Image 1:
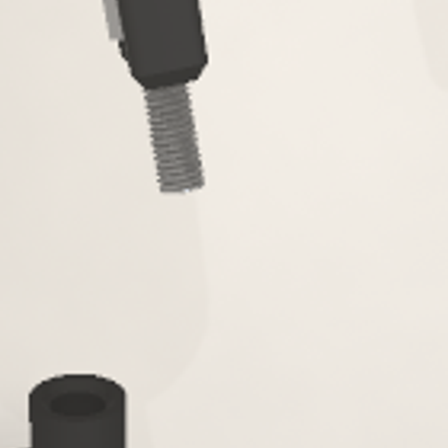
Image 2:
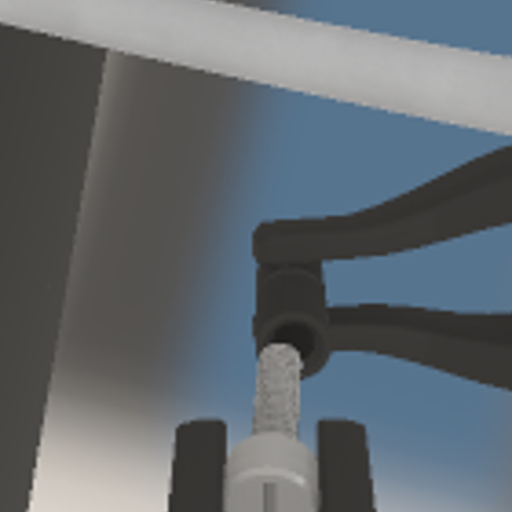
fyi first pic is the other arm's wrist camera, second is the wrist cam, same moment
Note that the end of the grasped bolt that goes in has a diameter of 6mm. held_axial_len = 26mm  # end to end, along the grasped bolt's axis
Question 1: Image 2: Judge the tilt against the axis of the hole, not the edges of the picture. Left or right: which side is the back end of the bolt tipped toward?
Left
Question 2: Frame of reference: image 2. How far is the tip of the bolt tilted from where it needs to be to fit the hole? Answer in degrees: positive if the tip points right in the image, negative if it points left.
+3.7°
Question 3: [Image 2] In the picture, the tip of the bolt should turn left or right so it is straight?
left
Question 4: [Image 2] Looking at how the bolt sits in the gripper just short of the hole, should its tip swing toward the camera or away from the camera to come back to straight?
Its tip should swing 9.5° away from the camera.
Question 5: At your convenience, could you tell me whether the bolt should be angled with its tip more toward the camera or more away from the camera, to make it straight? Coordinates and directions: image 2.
Away
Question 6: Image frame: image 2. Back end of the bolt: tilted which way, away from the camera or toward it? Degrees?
Away from the camera, 9.5°
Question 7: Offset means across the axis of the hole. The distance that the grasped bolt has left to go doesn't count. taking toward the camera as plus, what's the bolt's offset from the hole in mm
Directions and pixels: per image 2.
+13.8 mm
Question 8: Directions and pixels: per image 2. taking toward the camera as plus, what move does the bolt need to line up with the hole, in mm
-13.8 mm
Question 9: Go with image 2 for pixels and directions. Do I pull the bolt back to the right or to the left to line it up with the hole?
right
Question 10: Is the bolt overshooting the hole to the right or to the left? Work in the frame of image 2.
left
